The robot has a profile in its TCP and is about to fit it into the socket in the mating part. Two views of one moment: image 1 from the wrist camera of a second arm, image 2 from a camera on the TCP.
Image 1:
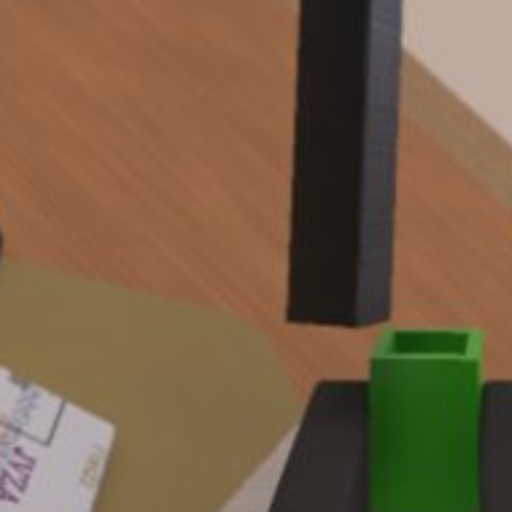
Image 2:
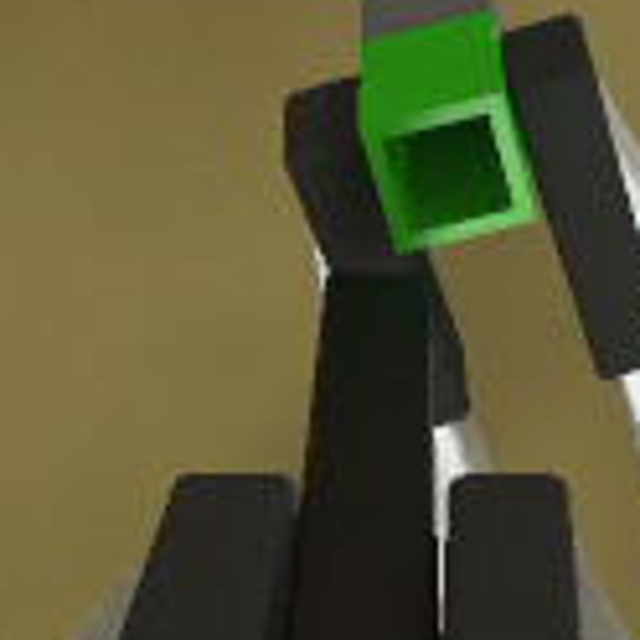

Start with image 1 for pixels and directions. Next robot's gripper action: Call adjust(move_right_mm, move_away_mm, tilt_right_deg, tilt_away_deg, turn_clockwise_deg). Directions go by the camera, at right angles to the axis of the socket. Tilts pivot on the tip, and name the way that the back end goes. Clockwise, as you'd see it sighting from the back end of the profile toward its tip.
adjust(11.4, 9.0, -3, -8, -18)
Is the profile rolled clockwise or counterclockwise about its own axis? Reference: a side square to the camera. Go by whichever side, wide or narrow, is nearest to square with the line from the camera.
Clockwise
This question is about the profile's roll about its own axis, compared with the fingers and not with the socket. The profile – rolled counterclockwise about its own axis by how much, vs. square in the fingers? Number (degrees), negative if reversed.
-2.8
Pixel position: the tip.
(339, 321)
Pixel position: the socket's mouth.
(428, 342)
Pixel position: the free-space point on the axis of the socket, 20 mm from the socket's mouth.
(428, 195)
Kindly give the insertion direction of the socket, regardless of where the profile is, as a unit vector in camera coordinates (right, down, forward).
[0.00, 0.99, 0.12]
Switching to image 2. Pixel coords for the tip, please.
(375, 322)
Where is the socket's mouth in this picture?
(448, 174)
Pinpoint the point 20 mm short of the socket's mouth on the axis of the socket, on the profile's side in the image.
(456, 278)
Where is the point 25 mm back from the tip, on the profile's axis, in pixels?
(371, 435)
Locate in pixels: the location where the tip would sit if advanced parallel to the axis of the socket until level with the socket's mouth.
(376, 292)
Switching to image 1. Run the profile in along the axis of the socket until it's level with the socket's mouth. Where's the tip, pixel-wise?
(340, 365)
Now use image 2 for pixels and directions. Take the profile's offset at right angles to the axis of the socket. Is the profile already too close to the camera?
No
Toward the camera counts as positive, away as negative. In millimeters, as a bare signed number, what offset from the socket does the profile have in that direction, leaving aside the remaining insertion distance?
-12.5
